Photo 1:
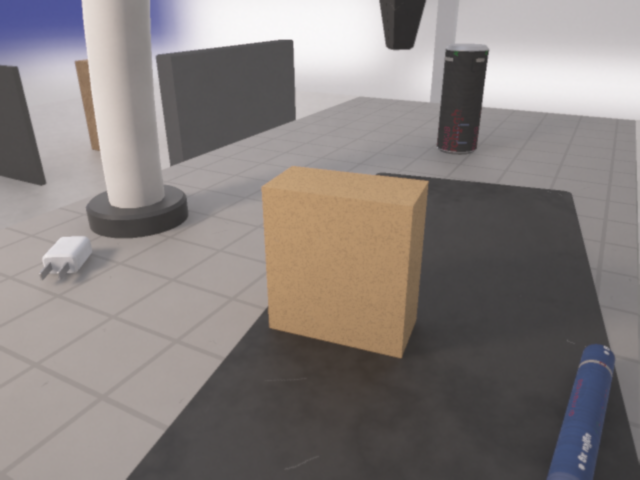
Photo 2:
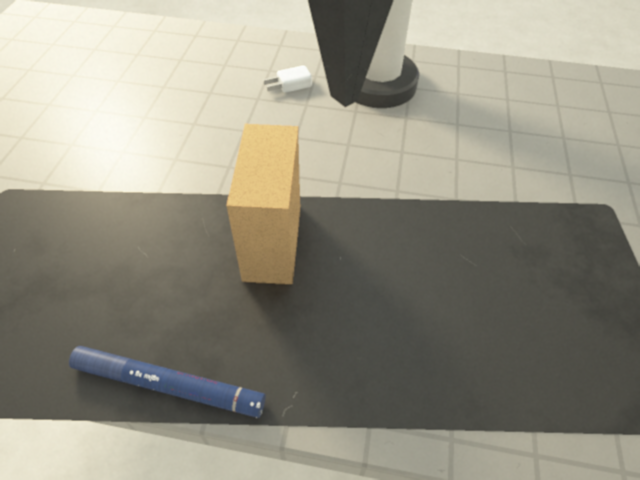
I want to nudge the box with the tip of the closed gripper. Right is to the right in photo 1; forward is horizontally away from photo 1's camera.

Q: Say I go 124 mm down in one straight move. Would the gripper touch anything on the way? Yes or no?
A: No
